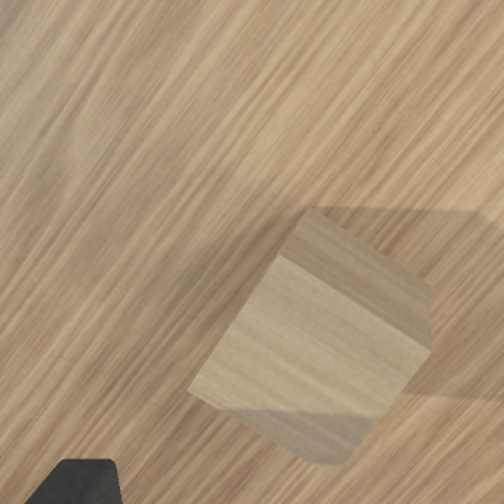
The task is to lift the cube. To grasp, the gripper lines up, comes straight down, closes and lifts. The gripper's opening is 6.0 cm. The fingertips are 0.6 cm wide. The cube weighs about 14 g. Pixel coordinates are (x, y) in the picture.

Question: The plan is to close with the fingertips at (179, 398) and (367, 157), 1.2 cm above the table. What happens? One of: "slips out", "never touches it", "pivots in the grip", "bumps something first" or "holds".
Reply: holds
